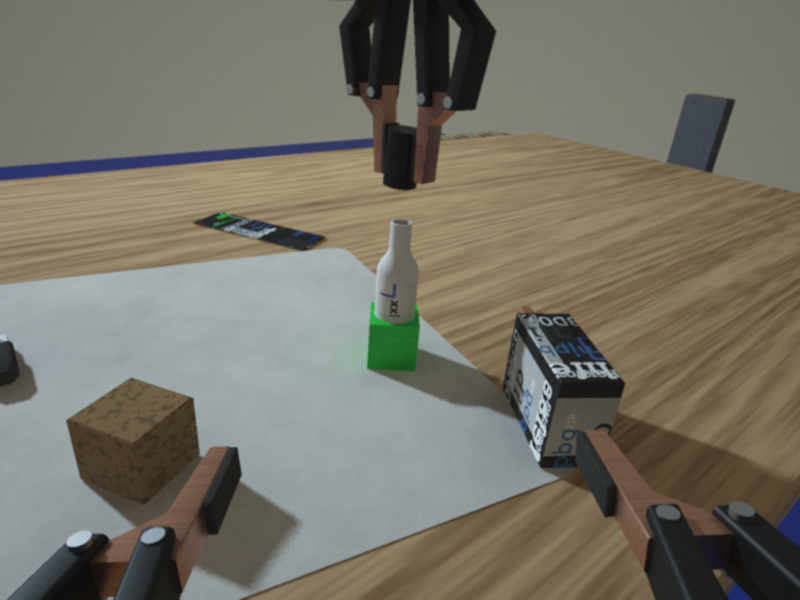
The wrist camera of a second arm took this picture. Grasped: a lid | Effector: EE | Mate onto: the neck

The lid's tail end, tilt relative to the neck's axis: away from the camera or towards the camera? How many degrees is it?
Towards, 2 deg
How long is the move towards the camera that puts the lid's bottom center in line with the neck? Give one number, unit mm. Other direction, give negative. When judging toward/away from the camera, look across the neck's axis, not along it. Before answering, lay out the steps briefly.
Bottom at (399, 184), neck at (401, 222)
Gap along the axis ≈ 14.2 mm
Pushed straight on, it lands at (397, 213)
Its miss has a component of 8.4 px away from the camera
Scale that way ≈ 0.65 px/mm
Offset = 8.4 / 0.65 = 12.9 mm
Answer: 12.9
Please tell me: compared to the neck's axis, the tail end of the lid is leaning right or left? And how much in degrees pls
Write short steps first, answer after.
Bottom at (399, 184)
20 mm back along its center line: (404, 142)
If it were straight, that would be at (402, 142)
The difference has a component of 2.1 px right
At about 2.16 px/mm, that's 2.1 / 2.16 = 1.0 mm
Its tail end leans asin(1.0 / 20) = 3° that way, so its bottom points left
Answer: Right, 3 deg
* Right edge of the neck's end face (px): (412, 222)
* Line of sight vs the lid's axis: 73 deg
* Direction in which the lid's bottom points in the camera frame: [-0.12, 0.86, 0.49]
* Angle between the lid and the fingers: 6 deg
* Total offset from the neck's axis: 13.2 mm
